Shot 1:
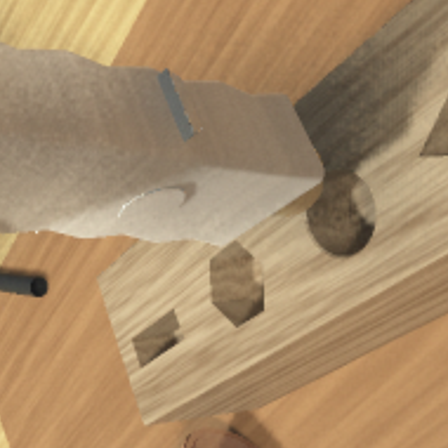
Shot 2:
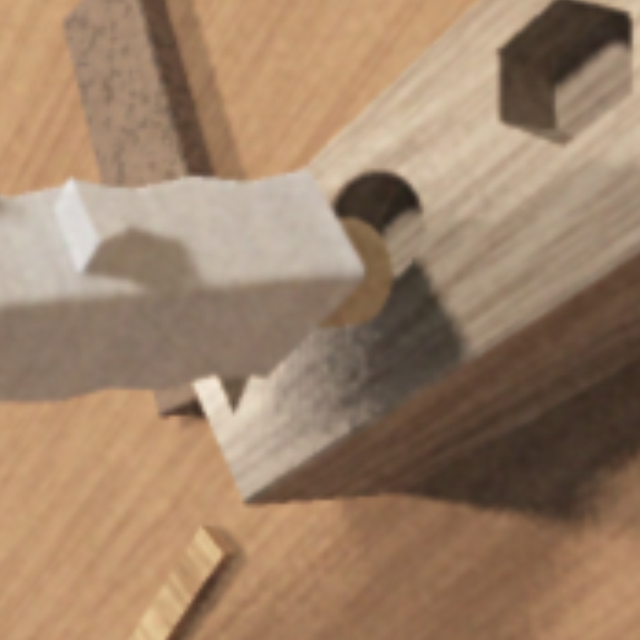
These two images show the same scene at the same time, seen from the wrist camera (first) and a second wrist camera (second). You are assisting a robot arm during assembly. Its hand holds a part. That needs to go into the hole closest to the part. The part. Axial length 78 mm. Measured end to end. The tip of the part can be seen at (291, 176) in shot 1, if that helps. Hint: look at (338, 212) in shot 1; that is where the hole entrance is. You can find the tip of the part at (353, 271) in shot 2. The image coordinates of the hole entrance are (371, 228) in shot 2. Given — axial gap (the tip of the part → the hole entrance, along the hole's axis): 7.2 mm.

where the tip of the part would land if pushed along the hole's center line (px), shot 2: (393, 273)
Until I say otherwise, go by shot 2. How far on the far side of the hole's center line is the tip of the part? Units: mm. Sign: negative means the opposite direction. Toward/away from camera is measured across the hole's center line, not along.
-4.0
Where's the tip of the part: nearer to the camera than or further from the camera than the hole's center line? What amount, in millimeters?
nearer, 4.0 mm
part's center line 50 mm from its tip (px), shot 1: (63, 148)
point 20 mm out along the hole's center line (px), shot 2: (257, 221)
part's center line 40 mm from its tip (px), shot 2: (67, 297)
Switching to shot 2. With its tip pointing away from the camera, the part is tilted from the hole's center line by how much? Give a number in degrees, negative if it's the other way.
-8
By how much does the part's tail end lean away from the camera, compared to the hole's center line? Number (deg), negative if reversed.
8
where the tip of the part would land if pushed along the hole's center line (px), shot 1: (322, 176)
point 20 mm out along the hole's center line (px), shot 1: (246, 216)
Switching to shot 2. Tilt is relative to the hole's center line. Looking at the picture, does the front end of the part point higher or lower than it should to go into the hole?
higher
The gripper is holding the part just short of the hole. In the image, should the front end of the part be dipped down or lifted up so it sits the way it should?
down
